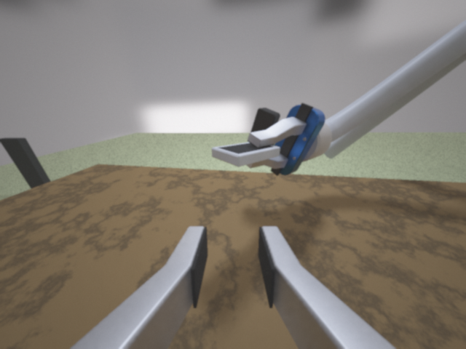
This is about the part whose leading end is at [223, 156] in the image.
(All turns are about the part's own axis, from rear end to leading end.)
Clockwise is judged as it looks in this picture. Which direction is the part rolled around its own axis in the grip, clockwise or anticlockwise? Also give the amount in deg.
Anticlockwise, 19°

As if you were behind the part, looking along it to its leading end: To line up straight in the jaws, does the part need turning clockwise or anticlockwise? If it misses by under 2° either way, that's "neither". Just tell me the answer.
Anticlockwise

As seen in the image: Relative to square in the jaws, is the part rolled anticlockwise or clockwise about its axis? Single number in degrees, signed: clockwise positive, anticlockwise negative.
-19

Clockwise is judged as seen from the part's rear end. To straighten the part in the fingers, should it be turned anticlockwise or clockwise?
Anticlockwise
